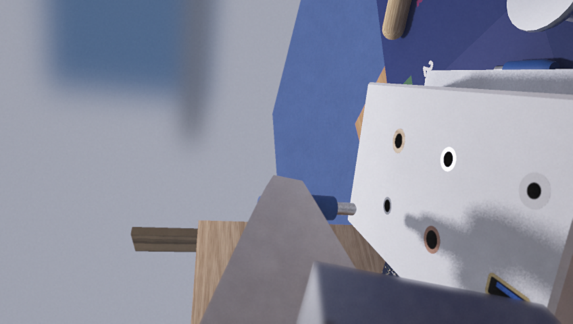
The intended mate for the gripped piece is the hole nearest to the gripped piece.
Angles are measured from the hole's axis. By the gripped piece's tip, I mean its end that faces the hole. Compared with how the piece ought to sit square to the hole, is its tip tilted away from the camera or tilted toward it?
Away from the camera
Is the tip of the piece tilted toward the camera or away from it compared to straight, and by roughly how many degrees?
Away from the camera, 10°
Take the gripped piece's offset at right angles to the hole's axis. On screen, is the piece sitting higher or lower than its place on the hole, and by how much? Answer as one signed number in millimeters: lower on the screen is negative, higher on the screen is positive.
-2 mm
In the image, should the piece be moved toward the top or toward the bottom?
Top
